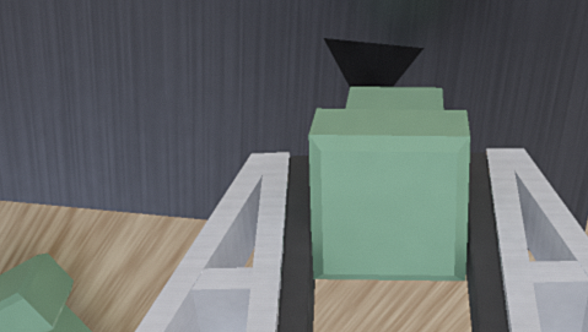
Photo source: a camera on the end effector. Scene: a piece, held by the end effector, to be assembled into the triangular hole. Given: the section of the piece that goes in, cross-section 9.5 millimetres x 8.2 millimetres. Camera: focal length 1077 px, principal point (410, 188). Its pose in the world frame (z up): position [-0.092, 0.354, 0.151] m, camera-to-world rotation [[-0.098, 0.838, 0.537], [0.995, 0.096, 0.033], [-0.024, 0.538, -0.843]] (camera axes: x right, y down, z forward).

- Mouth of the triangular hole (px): (371, 69)
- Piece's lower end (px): (396, 112)
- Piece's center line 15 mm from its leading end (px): (392, 161)
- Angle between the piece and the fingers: 23°
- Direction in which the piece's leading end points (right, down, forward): [0.01, -0.37, 0.93]
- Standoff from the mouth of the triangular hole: 9.4 mm
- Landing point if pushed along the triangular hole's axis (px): (399, 72)
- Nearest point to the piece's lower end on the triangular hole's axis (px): (366, 109)
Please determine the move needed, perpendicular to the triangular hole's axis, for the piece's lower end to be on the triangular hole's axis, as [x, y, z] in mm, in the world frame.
[0.0, -3.1, 0.0]
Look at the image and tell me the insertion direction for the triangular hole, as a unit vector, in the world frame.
[0.00, 0.00, -1.00]
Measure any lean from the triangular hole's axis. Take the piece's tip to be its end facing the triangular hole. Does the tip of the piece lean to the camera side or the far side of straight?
It leans to the far side, by 11°.
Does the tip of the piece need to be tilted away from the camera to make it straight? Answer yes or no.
no
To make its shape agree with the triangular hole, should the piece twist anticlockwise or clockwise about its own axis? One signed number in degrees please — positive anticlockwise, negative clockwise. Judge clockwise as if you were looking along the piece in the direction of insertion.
-5
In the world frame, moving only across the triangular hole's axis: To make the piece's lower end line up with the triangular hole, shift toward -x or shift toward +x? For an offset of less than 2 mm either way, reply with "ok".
ok
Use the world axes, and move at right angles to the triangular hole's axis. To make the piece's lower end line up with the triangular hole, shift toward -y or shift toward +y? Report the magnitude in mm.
3.1 mm -y
